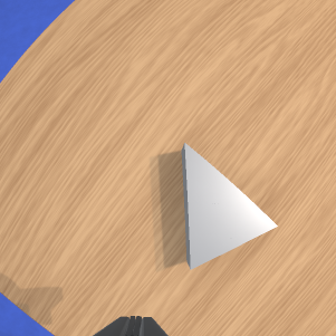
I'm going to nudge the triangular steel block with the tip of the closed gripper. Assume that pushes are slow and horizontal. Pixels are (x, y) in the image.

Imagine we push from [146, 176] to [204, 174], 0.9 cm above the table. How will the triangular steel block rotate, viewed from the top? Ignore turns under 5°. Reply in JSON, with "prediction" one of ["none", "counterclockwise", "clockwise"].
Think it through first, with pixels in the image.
In the image, it goes mostly right.
The center of mass is at [215, 212].
The push's line passes above the center of mass.
Pushing right, above the center of mass, turns it clockwise.
Answer: {"prediction": "clockwise"}
